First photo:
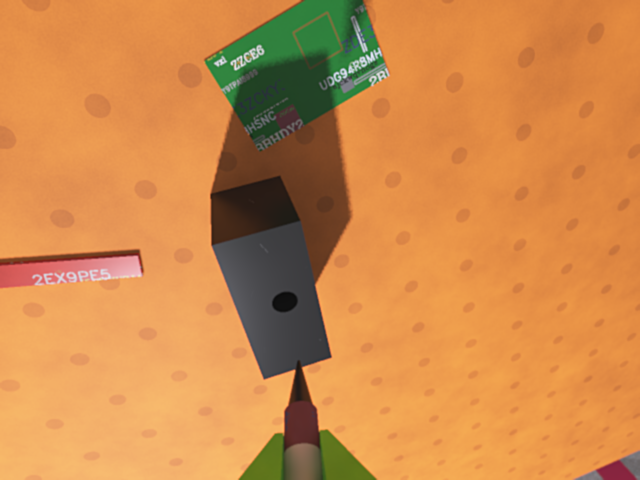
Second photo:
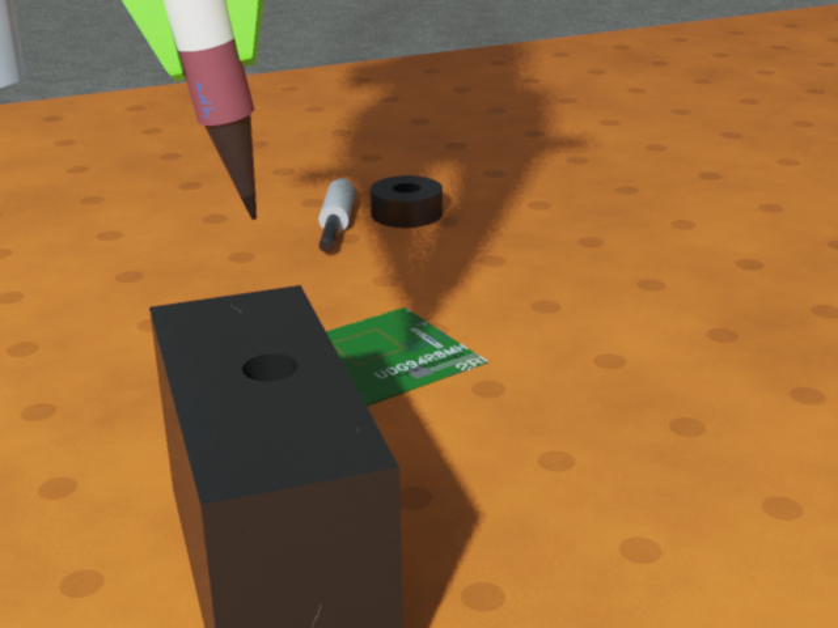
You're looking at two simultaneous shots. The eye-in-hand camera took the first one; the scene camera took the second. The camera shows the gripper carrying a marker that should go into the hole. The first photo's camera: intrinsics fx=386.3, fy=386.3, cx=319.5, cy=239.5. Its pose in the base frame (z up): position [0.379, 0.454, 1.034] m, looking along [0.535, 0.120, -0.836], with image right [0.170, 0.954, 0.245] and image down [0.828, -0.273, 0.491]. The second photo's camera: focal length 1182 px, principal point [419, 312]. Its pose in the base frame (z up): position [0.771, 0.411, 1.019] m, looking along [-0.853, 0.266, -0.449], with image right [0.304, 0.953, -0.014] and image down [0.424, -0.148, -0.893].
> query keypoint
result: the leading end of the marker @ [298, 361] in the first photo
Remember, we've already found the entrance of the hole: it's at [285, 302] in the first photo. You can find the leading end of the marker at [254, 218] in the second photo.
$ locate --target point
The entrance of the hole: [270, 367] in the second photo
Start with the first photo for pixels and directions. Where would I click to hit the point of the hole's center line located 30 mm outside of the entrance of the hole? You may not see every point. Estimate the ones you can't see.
[295, 342]

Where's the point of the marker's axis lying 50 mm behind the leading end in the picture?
[303, 477]

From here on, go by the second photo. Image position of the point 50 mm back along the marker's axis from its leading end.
[197, 7]

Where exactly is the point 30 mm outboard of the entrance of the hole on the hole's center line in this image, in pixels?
[261, 257]

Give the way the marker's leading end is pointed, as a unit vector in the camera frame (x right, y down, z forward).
[0.18, 0.87, 0.45]

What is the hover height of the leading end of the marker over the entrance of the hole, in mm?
40.4 mm

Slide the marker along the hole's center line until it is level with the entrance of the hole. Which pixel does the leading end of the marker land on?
[266, 369]

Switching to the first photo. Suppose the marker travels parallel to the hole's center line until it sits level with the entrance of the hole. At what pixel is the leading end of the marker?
[283, 303]

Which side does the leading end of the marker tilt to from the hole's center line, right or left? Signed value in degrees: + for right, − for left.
10

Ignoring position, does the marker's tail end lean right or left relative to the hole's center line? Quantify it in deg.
left, 10 degrees

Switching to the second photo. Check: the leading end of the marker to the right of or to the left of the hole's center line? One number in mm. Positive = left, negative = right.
0.8
